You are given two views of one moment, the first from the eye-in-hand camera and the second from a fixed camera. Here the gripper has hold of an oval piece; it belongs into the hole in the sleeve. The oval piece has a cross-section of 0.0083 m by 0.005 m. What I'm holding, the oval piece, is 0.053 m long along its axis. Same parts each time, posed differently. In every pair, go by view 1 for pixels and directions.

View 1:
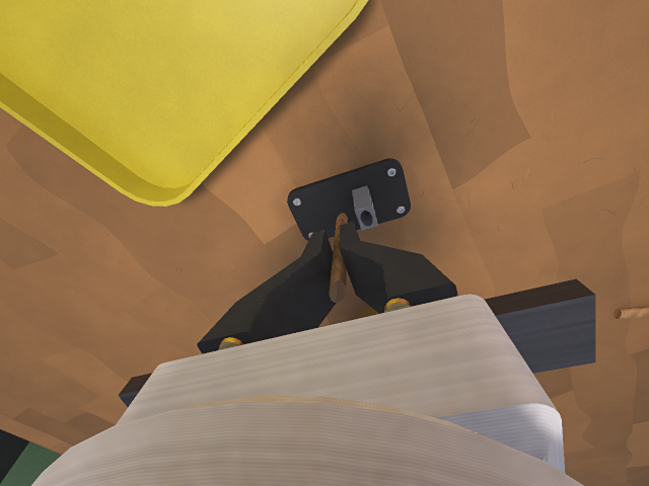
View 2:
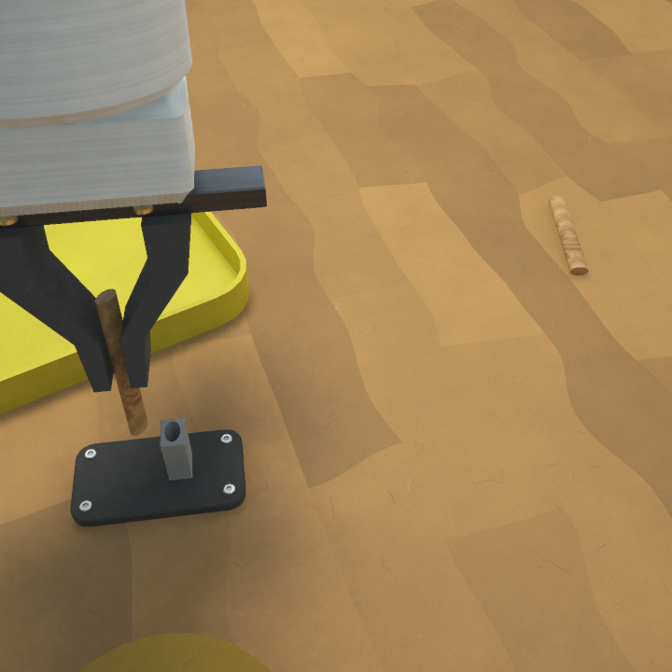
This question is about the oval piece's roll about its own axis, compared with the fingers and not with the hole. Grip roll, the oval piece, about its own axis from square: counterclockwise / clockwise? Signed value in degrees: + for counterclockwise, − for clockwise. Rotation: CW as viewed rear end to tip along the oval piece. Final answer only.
-26
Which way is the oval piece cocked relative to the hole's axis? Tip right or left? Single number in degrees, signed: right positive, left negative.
2
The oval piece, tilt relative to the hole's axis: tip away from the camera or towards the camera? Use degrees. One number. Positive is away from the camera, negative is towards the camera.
9

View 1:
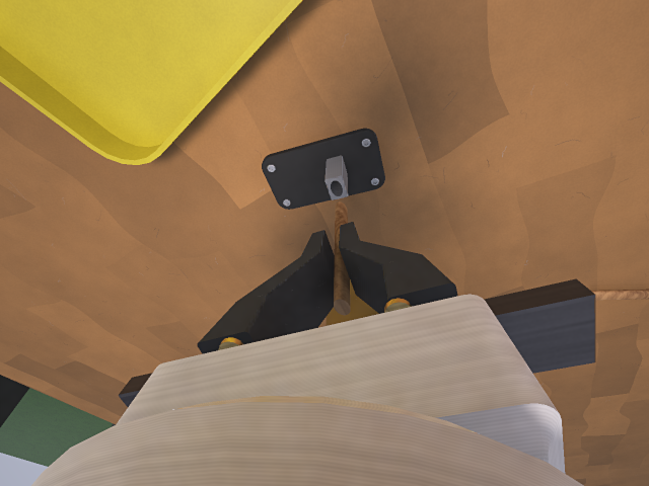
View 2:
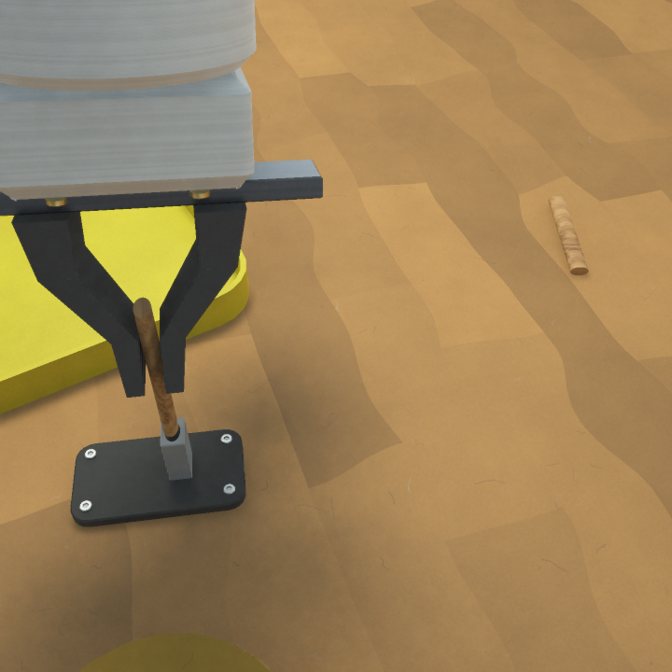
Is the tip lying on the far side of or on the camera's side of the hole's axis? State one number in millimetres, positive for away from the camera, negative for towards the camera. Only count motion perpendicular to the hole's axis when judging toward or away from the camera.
5
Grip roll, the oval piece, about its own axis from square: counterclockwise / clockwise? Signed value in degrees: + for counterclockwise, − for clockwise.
0
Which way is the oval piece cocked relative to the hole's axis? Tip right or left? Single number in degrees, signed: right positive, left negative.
0
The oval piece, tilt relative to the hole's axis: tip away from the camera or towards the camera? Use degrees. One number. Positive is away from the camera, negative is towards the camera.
0

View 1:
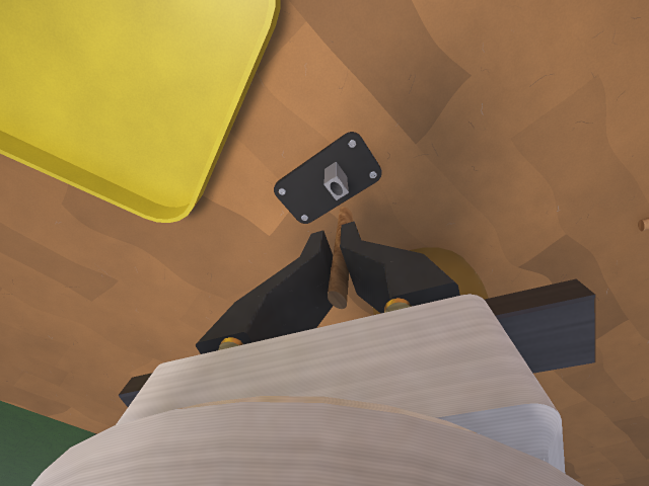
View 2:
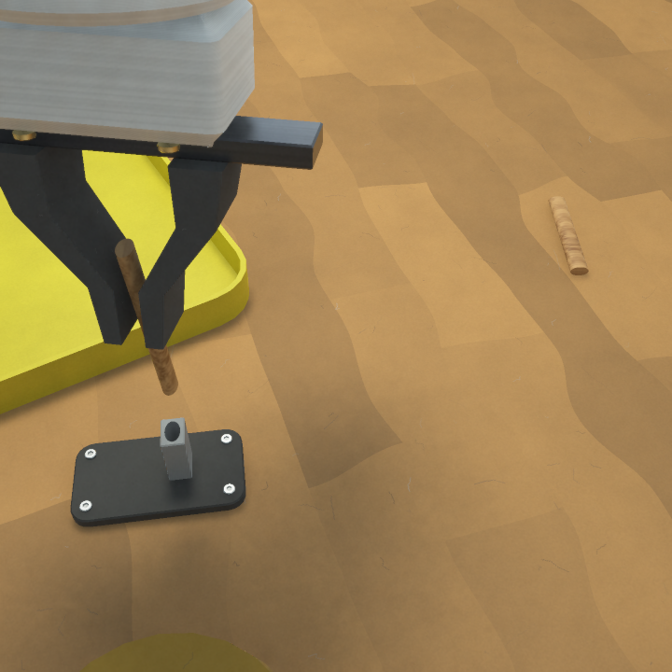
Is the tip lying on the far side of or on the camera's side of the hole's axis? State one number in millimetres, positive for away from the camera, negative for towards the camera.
0
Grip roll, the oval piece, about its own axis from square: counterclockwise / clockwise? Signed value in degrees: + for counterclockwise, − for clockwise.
13
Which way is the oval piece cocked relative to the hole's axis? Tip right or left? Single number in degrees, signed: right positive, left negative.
5
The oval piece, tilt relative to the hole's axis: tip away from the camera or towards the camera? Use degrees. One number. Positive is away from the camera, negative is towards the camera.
1

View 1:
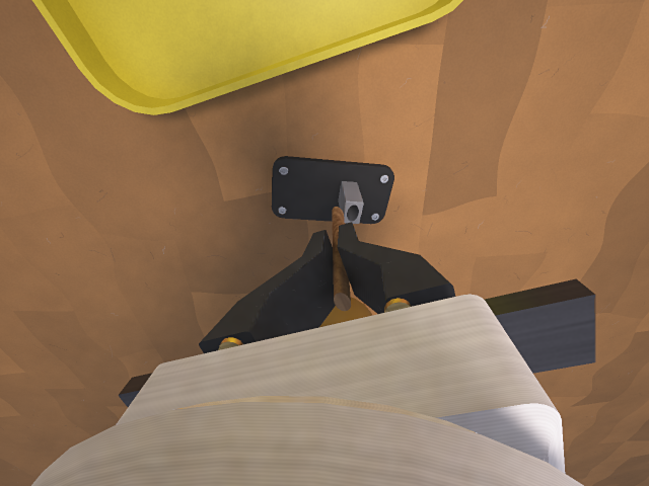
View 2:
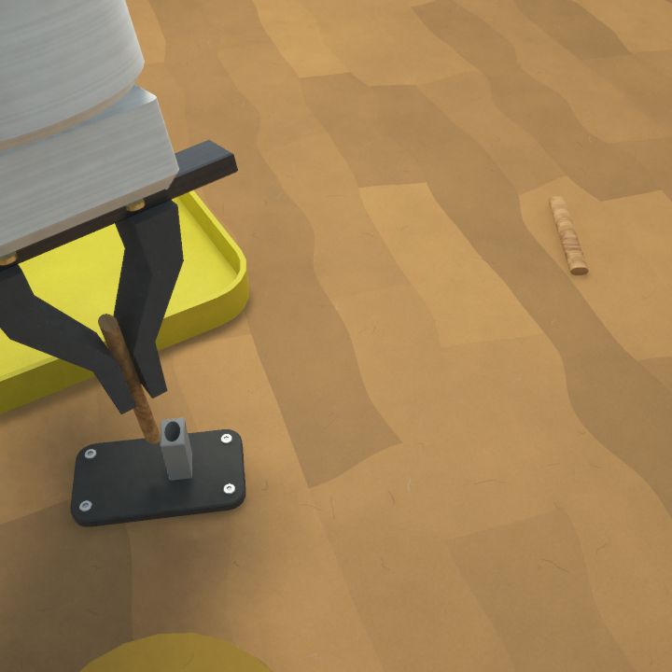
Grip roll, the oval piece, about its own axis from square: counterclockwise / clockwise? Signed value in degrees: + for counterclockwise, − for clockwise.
0
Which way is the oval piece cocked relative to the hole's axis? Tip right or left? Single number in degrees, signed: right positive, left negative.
4
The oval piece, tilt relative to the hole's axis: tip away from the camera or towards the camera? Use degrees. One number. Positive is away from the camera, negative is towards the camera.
2

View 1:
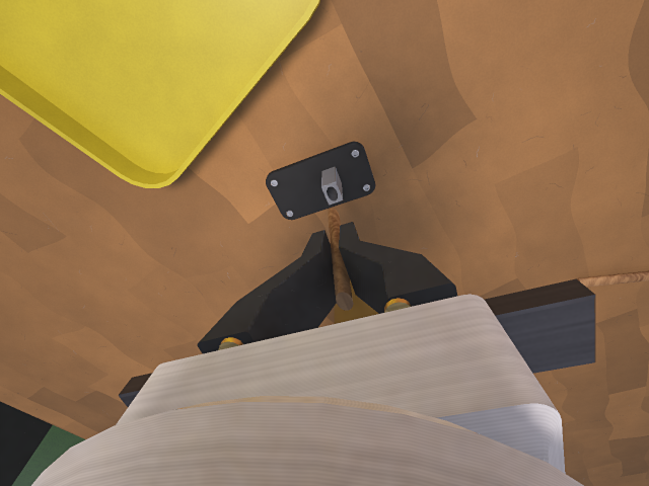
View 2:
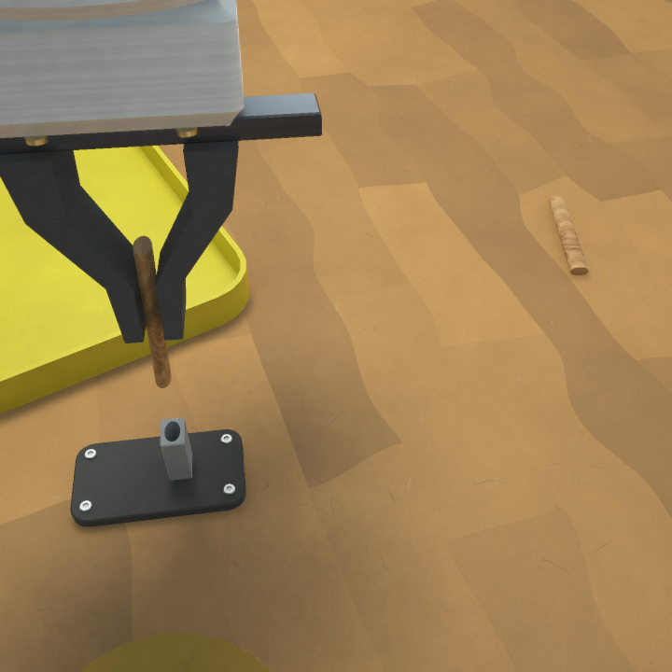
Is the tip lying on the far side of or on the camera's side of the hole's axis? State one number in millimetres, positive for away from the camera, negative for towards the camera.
-2
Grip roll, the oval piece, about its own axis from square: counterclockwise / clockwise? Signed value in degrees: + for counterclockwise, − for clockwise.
0
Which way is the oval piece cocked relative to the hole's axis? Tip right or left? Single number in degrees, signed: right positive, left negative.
-3
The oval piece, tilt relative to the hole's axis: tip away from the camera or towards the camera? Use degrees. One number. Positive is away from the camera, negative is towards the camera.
1

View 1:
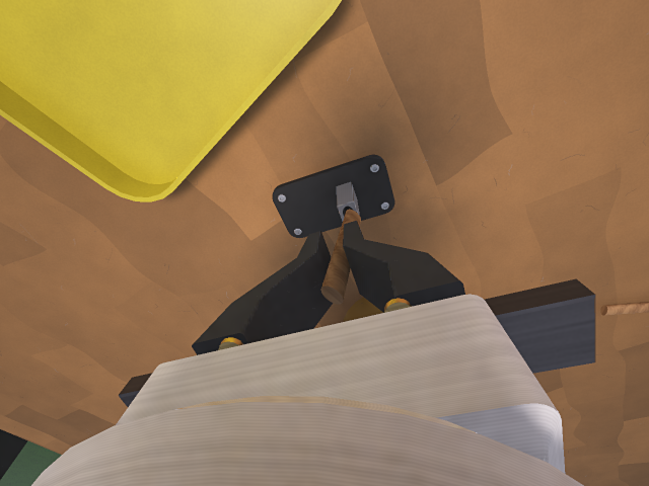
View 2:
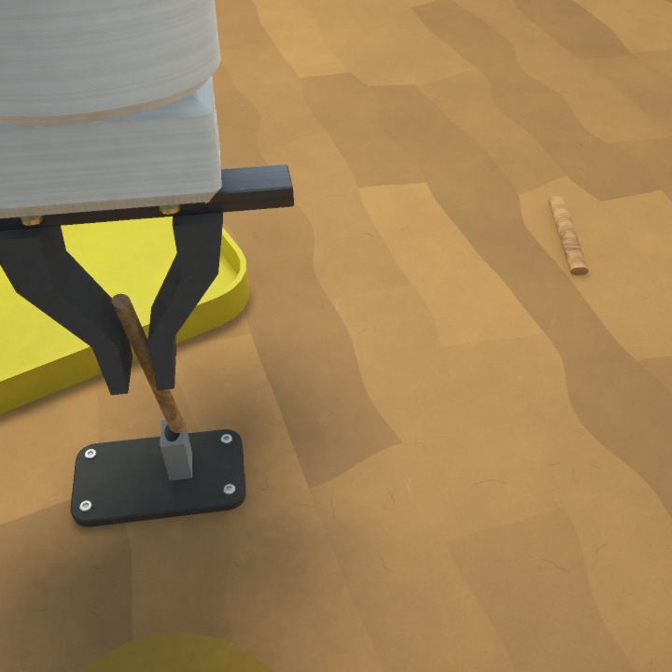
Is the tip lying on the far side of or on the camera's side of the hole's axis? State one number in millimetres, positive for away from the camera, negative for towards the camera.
0
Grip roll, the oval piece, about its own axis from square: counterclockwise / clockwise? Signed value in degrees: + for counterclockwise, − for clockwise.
27
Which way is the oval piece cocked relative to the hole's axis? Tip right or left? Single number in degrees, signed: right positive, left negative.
10
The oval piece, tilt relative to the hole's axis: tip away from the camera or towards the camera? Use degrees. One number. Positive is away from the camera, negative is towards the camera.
5
